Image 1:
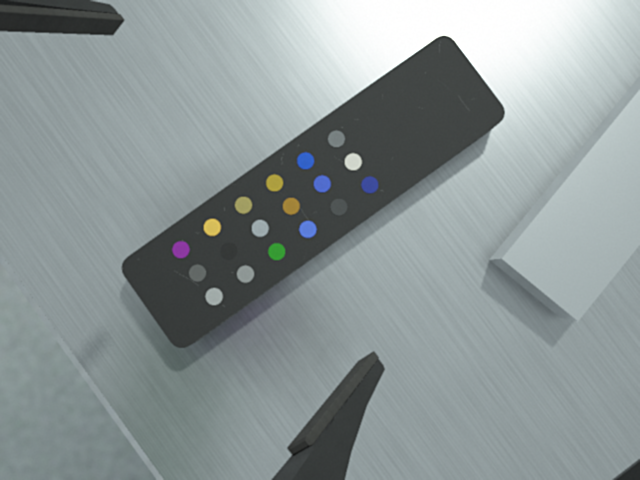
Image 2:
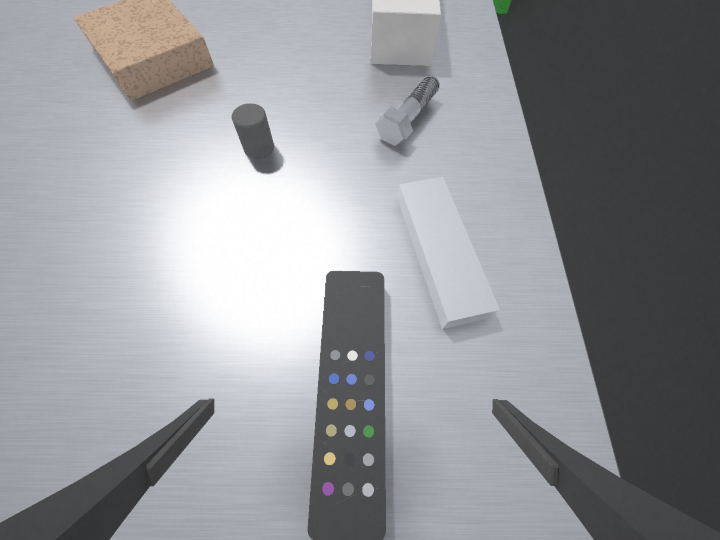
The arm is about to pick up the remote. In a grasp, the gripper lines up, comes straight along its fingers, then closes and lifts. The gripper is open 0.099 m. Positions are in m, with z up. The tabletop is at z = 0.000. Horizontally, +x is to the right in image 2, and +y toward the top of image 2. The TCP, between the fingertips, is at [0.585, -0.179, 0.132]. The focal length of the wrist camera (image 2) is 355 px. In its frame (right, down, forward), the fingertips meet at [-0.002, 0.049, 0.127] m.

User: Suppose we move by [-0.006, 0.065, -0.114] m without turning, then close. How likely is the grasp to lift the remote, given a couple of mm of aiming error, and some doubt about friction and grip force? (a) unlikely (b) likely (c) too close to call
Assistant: c
